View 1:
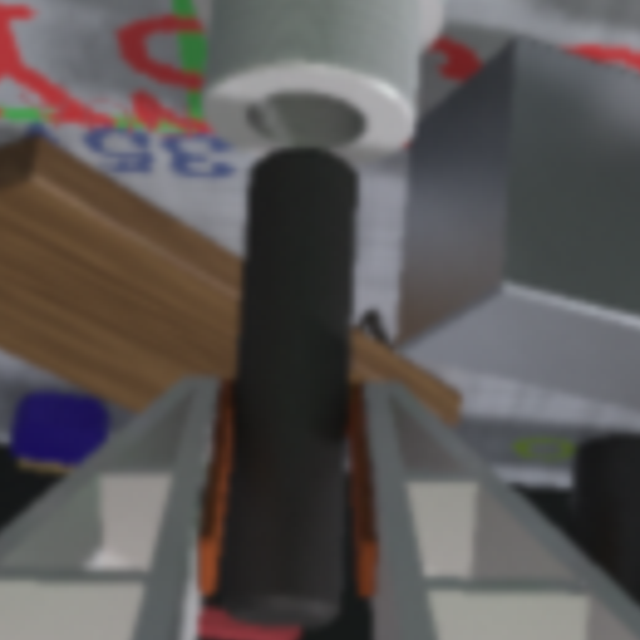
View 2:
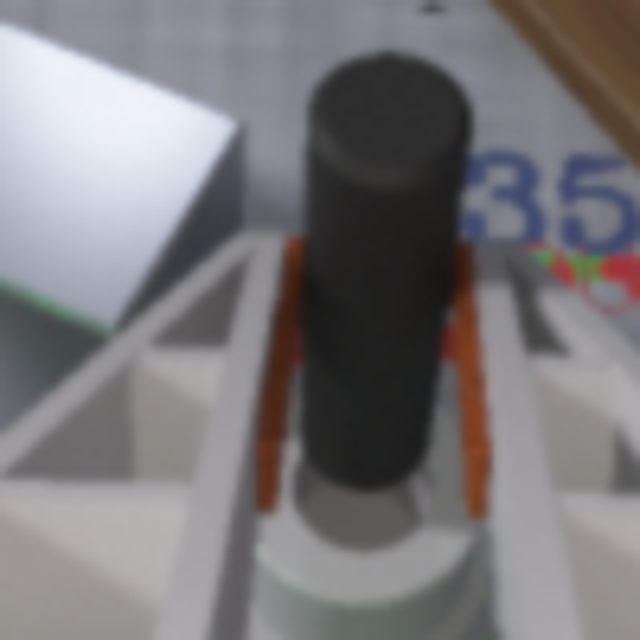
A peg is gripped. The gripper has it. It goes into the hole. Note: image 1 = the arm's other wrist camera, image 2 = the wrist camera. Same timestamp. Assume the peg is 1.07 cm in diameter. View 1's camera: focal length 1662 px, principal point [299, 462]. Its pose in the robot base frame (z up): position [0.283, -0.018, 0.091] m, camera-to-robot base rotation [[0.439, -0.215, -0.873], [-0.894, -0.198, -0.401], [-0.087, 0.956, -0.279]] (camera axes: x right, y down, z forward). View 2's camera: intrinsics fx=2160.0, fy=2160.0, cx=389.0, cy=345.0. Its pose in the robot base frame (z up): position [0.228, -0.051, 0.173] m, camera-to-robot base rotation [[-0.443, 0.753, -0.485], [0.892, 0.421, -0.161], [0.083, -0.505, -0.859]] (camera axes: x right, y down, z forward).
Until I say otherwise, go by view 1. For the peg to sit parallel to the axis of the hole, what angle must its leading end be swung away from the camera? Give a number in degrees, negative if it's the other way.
0
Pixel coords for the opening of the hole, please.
[307, 121]
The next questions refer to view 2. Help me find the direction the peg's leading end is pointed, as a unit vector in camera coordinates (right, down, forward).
[-0.05, 0.51, 0.86]
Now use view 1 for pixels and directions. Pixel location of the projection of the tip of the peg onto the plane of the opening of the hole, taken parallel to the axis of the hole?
[307, 134]
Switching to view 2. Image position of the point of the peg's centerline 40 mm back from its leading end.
[388, 149]
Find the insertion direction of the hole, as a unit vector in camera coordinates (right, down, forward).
[-0.08, 0.50, 0.86]
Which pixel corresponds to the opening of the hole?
[361, 487]
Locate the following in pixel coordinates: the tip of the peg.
[364, 438]
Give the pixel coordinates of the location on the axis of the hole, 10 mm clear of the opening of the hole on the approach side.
[371, 429]
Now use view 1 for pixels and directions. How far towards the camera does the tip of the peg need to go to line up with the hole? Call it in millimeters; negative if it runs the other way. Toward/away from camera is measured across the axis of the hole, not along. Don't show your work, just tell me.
2.7
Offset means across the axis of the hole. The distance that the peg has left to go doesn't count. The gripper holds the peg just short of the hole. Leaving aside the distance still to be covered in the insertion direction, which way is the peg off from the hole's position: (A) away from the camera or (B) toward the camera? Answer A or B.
A
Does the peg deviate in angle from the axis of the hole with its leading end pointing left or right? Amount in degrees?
left, 2°
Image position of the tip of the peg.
[304, 167]
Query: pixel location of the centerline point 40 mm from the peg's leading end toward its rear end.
[281, 572]
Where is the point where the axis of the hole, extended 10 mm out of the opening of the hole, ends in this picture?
[298, 217]
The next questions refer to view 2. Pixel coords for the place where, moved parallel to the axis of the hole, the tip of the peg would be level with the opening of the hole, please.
[361, 458]
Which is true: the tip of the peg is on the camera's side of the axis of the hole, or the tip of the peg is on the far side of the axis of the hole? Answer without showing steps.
far side
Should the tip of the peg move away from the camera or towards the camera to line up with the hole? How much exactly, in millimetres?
towards, 2.7 mm
